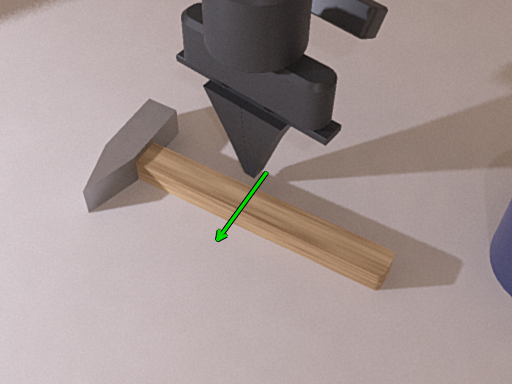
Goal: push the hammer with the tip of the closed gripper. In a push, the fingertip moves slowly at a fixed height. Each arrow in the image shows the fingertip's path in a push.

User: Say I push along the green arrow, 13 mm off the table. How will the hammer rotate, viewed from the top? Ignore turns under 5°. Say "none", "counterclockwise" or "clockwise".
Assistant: clockwise

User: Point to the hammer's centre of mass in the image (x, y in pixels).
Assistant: [148, 155]
